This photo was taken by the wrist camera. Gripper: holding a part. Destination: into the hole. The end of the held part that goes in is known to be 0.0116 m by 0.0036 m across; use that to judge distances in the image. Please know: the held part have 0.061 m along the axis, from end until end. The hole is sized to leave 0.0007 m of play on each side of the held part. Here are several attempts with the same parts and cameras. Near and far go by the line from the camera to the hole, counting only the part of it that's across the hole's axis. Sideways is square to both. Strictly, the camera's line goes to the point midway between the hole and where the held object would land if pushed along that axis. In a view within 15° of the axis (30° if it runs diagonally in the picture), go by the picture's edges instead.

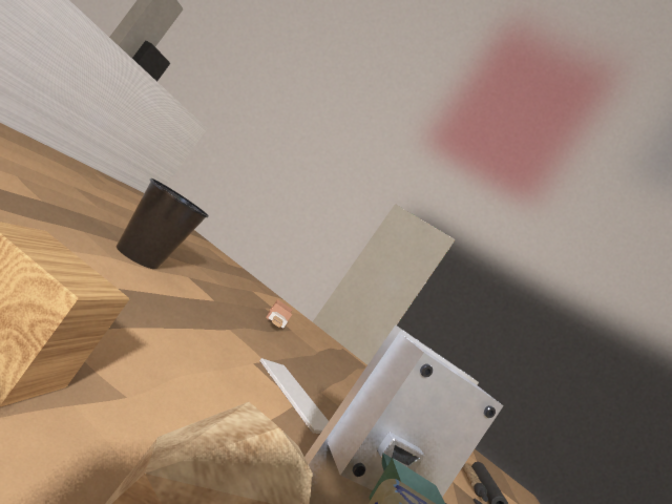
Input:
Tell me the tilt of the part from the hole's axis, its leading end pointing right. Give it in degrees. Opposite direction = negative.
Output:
+5.9
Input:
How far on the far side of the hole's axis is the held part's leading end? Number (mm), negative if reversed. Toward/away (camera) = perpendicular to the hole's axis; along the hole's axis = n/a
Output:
-7.1
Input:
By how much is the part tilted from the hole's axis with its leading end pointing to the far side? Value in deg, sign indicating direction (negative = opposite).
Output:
+17.5

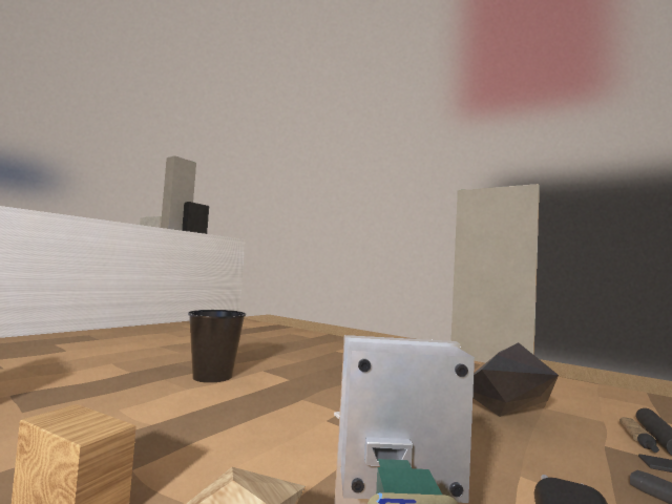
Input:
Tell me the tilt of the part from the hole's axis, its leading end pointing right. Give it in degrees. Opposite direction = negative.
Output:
0.0
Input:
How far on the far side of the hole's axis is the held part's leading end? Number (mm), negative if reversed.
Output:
0.0
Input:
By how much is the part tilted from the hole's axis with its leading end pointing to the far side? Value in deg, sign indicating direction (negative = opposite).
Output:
0.0

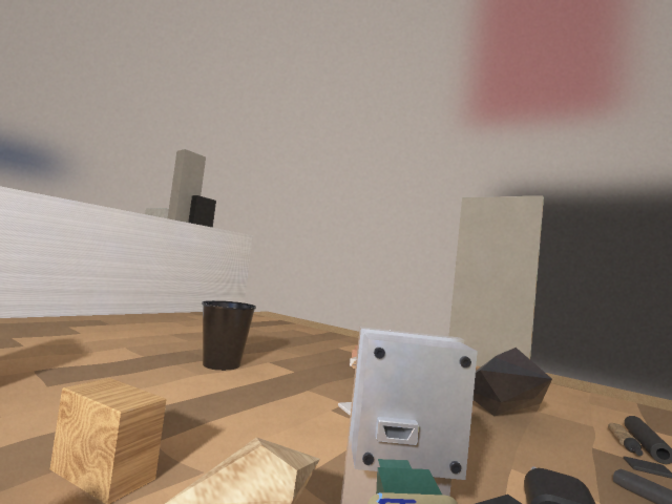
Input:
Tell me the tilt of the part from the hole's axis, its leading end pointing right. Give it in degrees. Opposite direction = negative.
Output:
0.0
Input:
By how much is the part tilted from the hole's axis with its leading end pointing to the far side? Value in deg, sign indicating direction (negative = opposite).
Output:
0.0

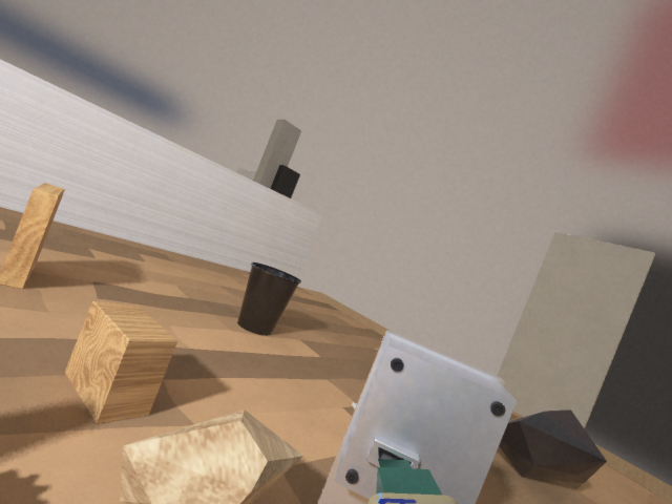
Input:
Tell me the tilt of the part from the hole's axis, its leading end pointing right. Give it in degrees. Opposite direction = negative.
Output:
-10.0
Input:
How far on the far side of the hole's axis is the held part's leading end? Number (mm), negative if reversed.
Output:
+0.5
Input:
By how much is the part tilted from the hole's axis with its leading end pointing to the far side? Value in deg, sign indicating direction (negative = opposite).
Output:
0.0

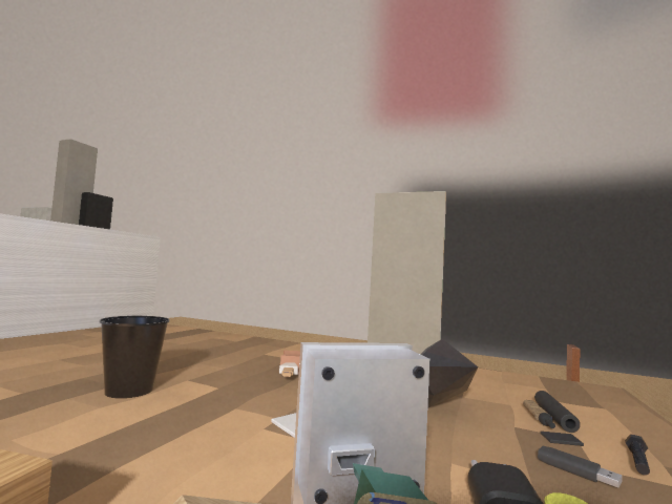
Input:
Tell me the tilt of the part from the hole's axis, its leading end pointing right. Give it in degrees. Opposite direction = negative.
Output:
+0.6
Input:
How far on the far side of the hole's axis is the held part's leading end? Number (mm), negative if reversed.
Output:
0.0
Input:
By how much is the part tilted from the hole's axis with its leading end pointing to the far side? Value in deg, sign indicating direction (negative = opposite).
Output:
+2.6

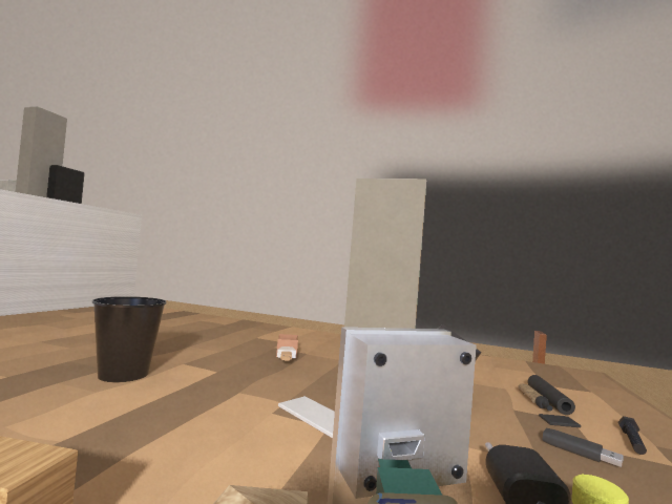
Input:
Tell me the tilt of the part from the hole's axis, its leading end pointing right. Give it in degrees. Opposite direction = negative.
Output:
+10.7
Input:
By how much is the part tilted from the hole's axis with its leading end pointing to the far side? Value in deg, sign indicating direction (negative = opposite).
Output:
+13.4
